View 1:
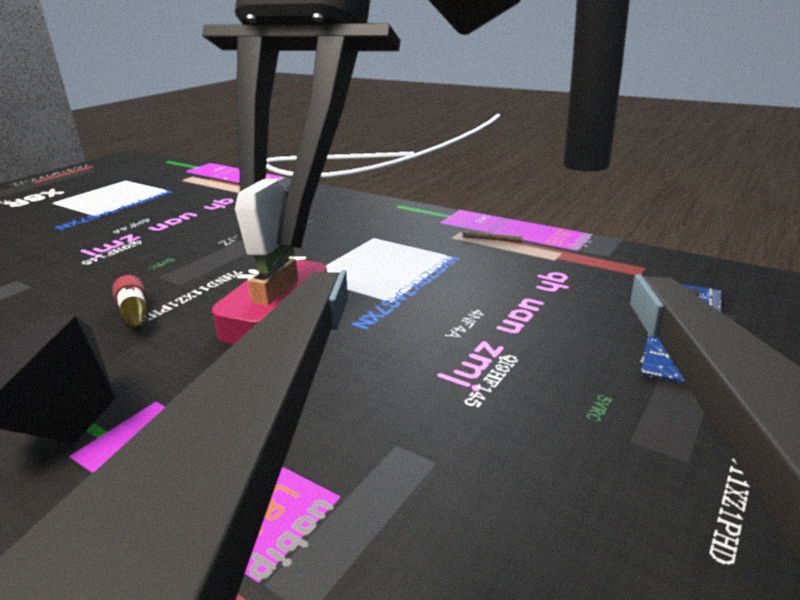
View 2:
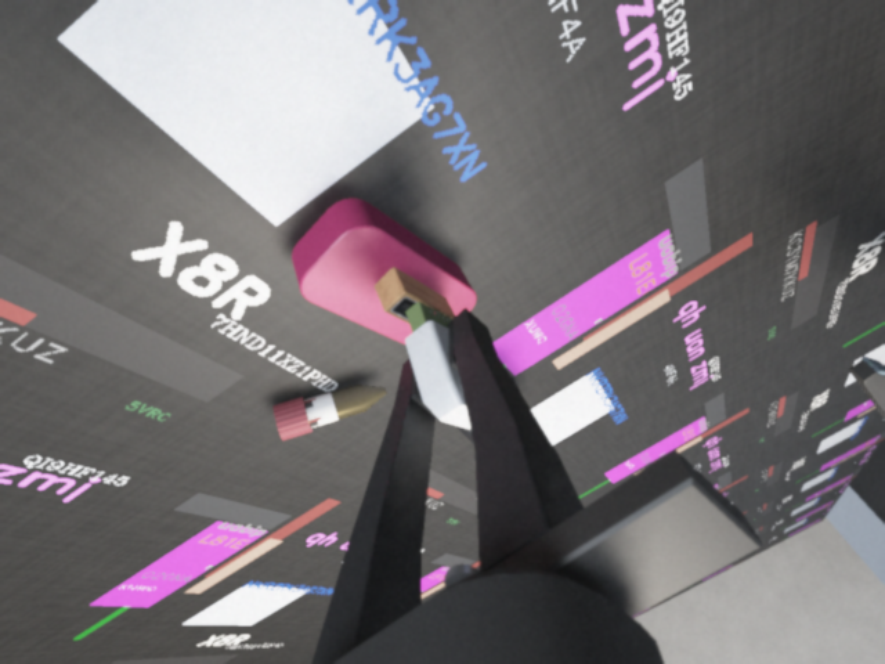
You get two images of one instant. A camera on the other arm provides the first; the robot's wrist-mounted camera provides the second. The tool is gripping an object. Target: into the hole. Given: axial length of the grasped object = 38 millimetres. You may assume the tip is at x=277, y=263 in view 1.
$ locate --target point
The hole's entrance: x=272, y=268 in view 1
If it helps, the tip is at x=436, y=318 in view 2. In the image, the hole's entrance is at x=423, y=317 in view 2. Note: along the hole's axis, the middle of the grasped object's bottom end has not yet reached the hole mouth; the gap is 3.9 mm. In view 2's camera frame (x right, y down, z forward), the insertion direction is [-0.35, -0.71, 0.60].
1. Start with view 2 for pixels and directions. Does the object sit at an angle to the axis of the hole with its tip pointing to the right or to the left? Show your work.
Tip at x=436, y=318
20 mm back along its center line: x=454, y=368
If it were straight, that would be at x=459, y=364
The difference has a component of 6.2 px to the left
At about 3.25 px/mm, that's 6.2 / 3.25 = 1.9 mm
Its tail end leans asin(1.9 / 20) = 5° that way, so its tip points to the right
Answer: Right

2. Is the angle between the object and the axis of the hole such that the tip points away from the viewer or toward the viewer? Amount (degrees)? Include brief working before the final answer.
Tip at x=436, y=318
20 mm back along its center line: x=454, y=368
If it were straight, that would be at x=459, y=364
The difference has a component of 1.7 px away from the viewer
At about 1.78 px/mm, that's 1.7 / 1.78 = 1.0 mm
Its tail end leans asin(1.0 / 20) = 3° that way, so its tip points toward the viewer
Answer: 3 degrees toward

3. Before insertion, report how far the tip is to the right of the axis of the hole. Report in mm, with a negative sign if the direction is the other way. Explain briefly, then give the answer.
Tip at x=436, y=318, hole at x=423, y=317
Gap along the axis ≈ 3.9 mm
Pushed straight in, it lands at x=432, y=310
Its miss has a component of 11.0 px to the right
Scale that way ≈ 2.99 px/mm
Offset = 11.0 / 2.99 = 3.7 mm
Answer: 3.7

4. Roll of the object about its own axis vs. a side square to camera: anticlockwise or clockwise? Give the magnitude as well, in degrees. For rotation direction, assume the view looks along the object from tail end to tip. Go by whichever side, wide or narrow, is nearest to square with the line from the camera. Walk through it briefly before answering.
Across its tip, its midline runs from x=430, y=324 to x=443, y=313
Square to the camera, that would run from x=428, y=322 to x=445, y=315
So it's rolled about 29° anticlockwise
Answer: 29 degrees anticlockwise
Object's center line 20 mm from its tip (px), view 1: x=267, y=223
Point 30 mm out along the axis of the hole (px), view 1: x=263, y=210
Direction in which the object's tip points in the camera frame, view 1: [0.13, 0.89, 0.44]
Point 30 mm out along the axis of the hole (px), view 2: x=456, y=386
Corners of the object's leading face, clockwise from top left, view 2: x=404, y=311, x=418, y=300, x=465, y=325, x=452, y=335
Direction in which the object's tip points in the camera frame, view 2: [-0.28, -0.78, 0.56]
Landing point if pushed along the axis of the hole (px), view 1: x=278, y=270
